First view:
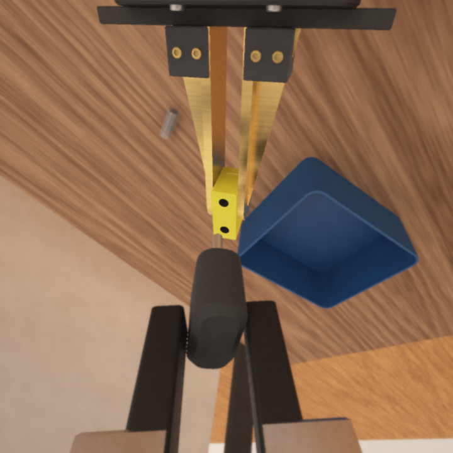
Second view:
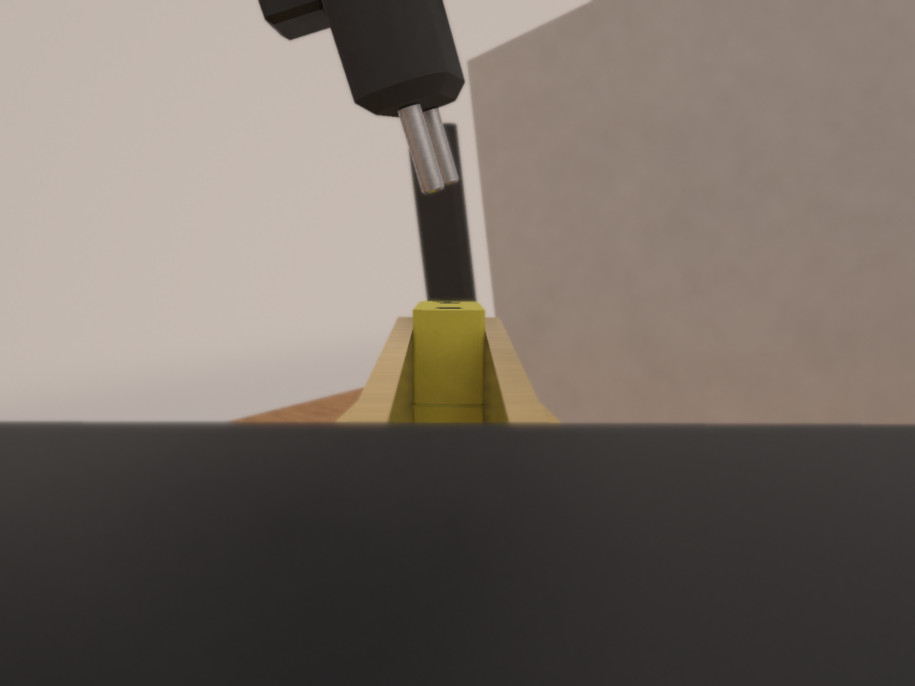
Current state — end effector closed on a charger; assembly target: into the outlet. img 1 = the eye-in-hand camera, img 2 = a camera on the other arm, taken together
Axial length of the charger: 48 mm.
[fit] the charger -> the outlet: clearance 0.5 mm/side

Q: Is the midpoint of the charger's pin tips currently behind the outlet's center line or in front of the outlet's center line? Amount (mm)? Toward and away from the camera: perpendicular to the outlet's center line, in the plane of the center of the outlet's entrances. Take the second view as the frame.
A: 2 mm behind
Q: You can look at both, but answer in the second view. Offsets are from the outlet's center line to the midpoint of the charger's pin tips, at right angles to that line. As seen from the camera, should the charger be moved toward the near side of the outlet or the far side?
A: near
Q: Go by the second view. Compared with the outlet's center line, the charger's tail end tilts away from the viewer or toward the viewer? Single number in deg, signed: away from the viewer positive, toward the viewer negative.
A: -9
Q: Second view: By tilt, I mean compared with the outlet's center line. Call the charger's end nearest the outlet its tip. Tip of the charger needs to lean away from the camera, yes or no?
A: No
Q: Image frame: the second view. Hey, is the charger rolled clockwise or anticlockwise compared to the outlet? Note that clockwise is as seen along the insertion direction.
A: Clockwise
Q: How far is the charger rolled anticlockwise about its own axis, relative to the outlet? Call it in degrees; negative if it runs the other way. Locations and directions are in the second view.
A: -11
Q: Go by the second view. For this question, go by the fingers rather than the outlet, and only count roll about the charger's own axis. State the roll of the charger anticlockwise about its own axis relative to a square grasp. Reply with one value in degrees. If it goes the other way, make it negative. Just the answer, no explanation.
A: -12
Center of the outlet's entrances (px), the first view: [224, 217]
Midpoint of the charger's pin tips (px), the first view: [214, 252]
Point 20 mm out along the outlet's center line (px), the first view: [213, 243]
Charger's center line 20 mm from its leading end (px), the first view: [214, 283]
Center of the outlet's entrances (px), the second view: [448, 305]
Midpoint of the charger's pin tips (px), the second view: [442, 187]
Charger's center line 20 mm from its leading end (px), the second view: [412, 85]
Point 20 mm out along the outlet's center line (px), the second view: [449, 204]
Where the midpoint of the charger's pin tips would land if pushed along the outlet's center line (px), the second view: [442, 304]
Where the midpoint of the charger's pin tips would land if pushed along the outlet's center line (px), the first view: [226, 220]
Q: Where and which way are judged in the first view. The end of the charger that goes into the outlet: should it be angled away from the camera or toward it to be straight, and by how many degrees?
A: Toward the camera, 14°
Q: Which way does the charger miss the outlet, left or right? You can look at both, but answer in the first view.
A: right
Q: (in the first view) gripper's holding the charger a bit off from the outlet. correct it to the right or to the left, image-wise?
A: to the left
